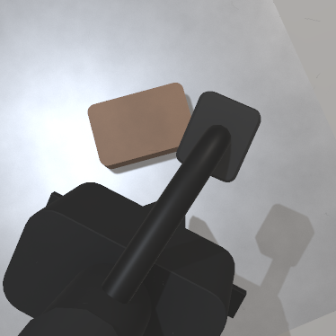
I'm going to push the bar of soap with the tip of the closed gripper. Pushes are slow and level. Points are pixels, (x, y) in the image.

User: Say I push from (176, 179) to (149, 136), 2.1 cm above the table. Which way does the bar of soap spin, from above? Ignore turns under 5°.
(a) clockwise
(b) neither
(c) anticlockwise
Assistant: b
